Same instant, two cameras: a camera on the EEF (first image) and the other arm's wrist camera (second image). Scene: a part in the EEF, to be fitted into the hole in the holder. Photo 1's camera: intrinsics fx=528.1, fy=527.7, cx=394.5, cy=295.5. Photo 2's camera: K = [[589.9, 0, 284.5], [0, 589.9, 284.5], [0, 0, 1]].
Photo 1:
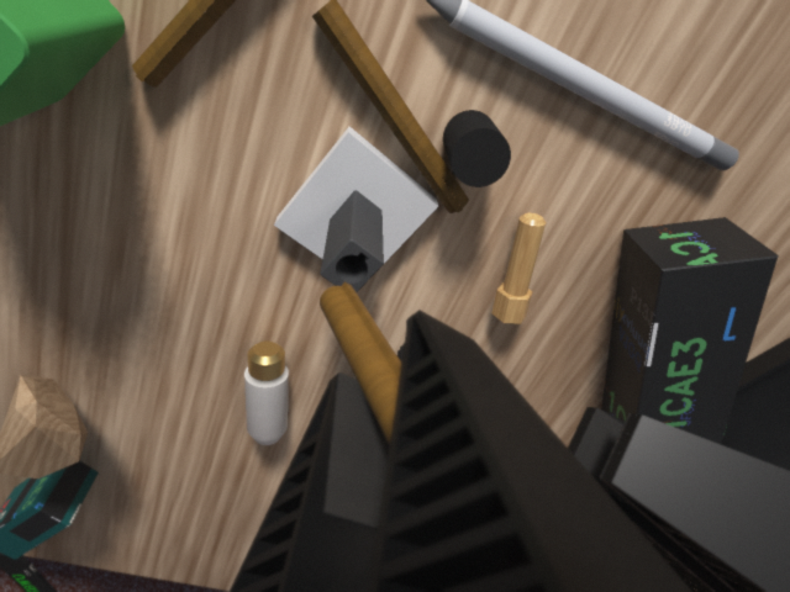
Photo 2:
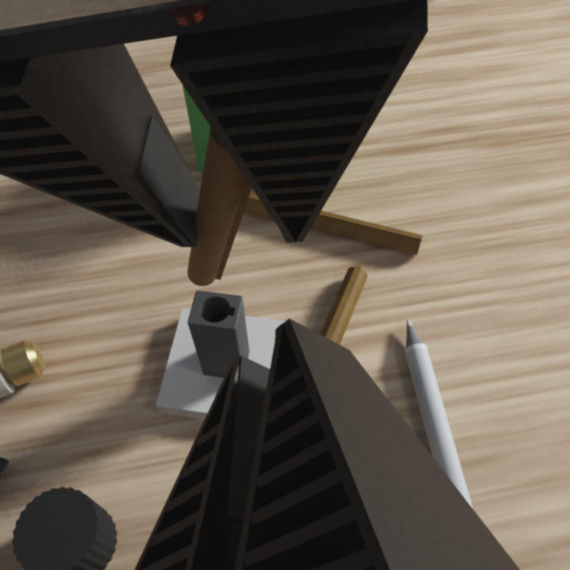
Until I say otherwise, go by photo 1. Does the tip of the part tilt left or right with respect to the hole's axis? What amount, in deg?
left, 18°
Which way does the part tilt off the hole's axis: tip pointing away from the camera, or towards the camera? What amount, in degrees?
away, 5°
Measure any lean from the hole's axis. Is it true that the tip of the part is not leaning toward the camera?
Yes
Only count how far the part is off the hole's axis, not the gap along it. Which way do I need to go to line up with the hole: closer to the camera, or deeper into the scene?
Closer to the camera.
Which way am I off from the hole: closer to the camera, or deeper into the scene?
Deeper into the scene.
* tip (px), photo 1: (335, 300)
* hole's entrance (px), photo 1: (351, 269)
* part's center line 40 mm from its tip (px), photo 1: (381, 381)
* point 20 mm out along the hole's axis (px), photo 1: (349, 303)
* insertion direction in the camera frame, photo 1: [-0.03, -0.53, 0.85]
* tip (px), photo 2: (202, 272)
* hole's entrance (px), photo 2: (215, 309)
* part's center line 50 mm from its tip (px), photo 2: (217, 205)
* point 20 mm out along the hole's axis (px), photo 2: (208, 277)
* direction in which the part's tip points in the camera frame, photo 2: [-0.21, 0.30, 0.93]
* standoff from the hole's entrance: 0.0179 m
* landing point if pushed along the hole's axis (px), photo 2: (208, 300)
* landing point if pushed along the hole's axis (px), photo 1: (338, 270)
